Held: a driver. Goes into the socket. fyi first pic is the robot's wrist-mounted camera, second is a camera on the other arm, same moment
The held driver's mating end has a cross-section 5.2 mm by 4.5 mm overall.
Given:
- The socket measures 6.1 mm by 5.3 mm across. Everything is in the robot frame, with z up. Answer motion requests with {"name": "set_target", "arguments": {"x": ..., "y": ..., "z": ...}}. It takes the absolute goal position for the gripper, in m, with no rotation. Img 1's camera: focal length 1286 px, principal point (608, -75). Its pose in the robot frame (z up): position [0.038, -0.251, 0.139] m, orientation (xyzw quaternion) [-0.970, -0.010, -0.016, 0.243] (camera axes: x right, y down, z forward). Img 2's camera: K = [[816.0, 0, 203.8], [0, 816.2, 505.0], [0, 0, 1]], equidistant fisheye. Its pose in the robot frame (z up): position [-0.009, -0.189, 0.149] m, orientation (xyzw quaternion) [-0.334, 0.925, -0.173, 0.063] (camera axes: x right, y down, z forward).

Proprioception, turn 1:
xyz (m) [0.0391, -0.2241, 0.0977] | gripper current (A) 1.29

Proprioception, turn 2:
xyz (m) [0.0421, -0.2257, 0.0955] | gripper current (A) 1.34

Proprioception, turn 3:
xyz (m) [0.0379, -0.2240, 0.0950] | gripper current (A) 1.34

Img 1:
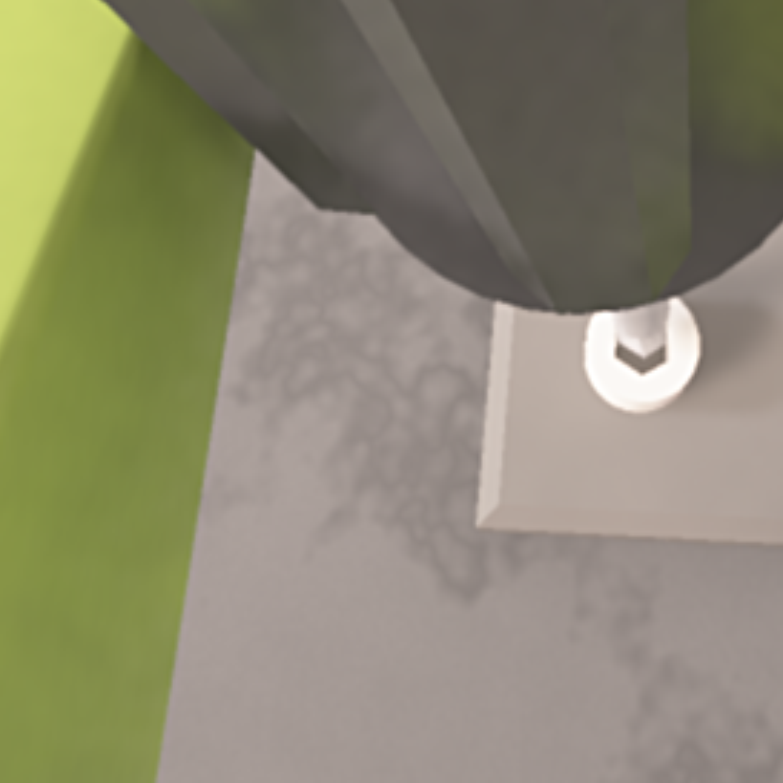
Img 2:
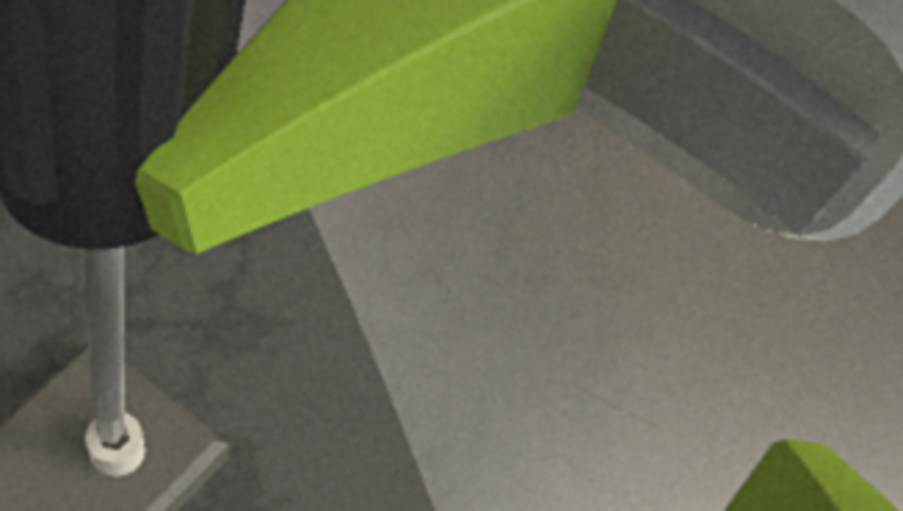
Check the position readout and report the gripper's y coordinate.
-0.2240
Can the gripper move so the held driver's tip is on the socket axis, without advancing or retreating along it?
{"name": "set_target", "arguments": {"x": 0.0380, "y": -0.2248, "z": 0.0950}}
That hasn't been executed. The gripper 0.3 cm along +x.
{"name": "set_target", "arguments": {"x": 0.0409, "y": -0.2240, "z": 0.0950}}
